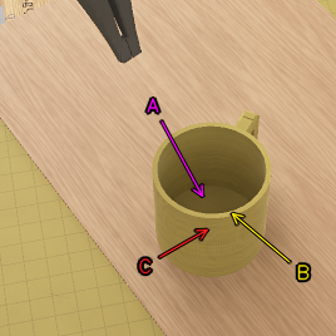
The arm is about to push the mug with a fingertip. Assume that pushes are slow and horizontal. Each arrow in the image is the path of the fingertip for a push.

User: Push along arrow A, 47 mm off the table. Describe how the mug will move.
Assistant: It slides, and turns counterclockwise by about 20° (seen from above).
